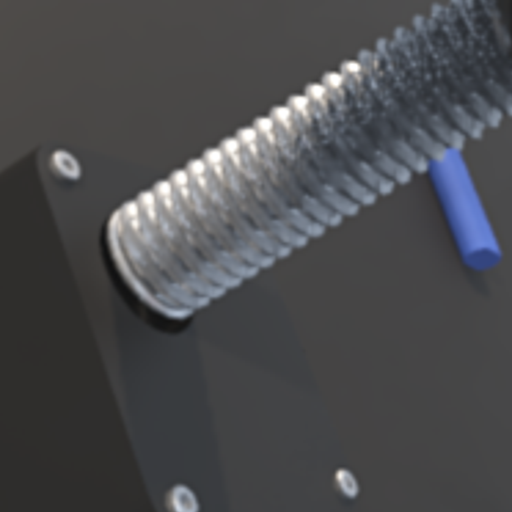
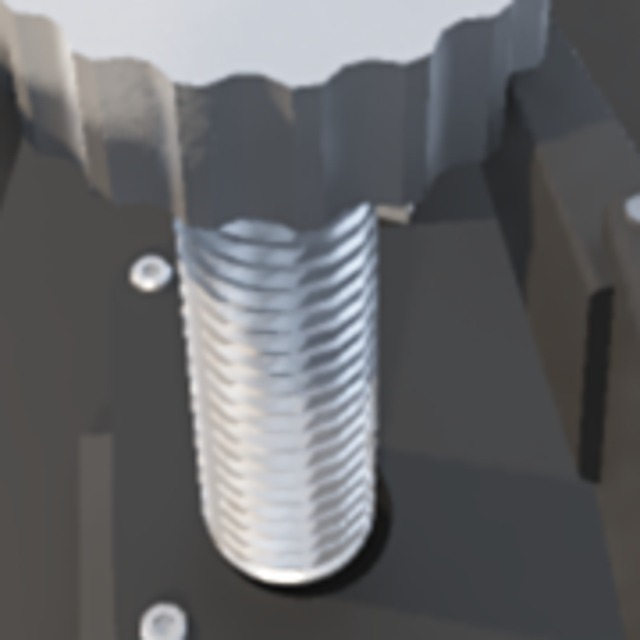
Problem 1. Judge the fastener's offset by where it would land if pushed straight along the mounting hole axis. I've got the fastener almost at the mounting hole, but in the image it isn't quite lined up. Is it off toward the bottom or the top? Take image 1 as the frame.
top

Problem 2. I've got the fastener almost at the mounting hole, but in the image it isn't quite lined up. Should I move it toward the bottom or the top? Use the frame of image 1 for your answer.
bottom

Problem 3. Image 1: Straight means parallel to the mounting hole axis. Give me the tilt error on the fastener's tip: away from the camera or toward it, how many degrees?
Toward the camera, 2°

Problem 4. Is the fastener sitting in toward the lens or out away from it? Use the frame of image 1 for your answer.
out
